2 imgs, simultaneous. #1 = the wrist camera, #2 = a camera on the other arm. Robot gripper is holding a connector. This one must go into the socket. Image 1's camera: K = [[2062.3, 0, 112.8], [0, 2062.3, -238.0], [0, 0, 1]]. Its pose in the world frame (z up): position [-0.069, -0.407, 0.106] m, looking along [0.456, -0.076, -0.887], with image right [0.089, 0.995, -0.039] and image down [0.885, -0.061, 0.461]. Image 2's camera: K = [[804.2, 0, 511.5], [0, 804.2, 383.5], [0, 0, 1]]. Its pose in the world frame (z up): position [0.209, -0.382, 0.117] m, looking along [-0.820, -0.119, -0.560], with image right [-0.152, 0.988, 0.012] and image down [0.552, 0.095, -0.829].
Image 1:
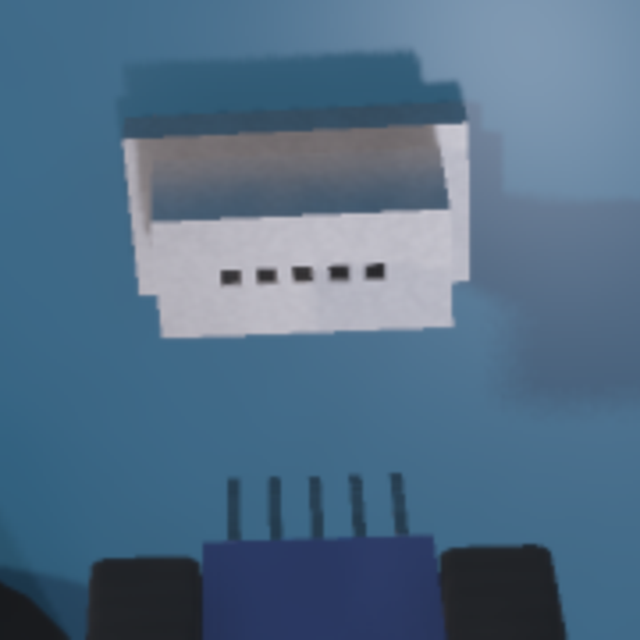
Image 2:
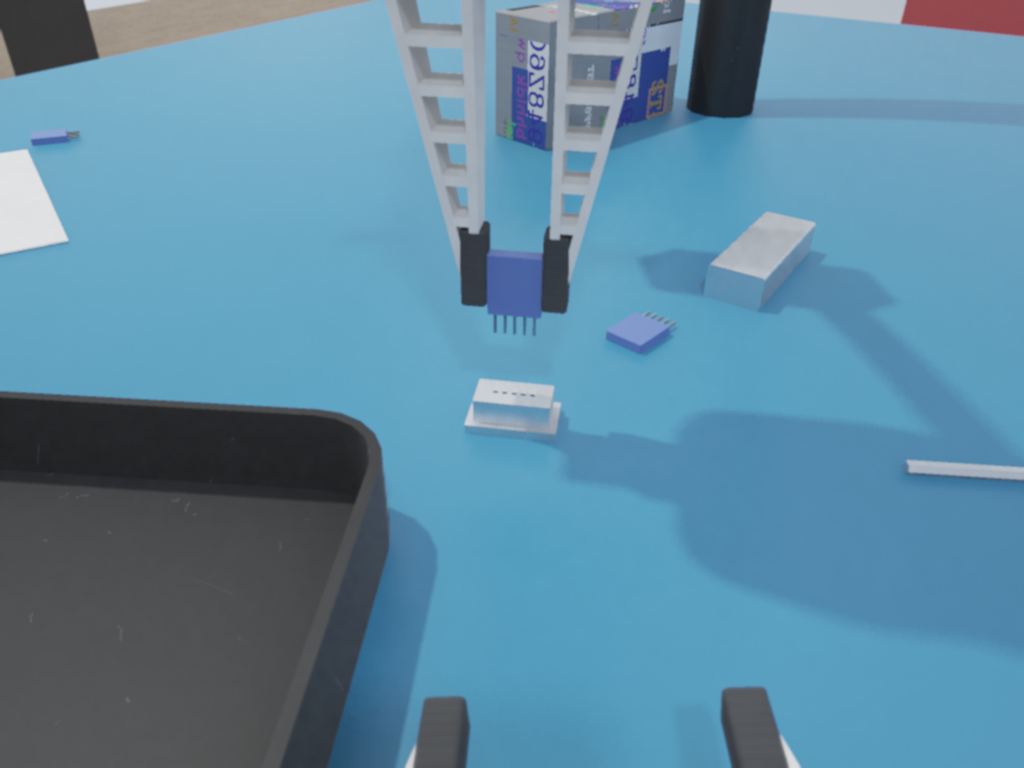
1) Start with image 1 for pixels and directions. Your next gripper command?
It's lined up and straight, so guide it straight in.
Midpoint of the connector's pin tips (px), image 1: [314, 480]
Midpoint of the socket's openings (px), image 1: [303, 275]
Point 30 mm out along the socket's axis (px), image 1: [325, 628]
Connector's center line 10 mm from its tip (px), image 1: [322, 612]
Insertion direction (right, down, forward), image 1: [0.04, -0.46, 0.89]
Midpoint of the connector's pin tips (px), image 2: [514, 333]
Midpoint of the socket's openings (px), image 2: [514, 393]
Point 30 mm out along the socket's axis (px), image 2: [515, 295]
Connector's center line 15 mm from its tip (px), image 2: [515, 281]
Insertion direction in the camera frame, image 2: [-0.01, 0.83, 0.56]
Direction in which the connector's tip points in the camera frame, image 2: [-0.01, 0.83, 0.56]
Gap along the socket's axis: 19 mm
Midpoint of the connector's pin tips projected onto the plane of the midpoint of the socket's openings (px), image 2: [513, 393]
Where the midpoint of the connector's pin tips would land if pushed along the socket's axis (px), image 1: [302, 276]

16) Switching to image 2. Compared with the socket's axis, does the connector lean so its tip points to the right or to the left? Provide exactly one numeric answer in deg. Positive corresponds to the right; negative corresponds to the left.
0
